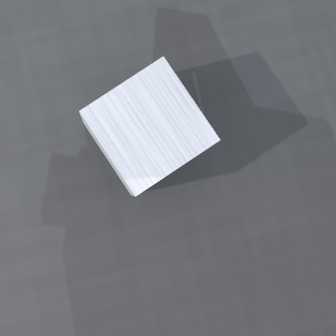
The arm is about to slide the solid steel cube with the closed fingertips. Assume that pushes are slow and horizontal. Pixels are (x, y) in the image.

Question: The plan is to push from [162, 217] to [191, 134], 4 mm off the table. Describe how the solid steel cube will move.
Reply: It slides, and turns counterclockwise by about 20° (seen from above).
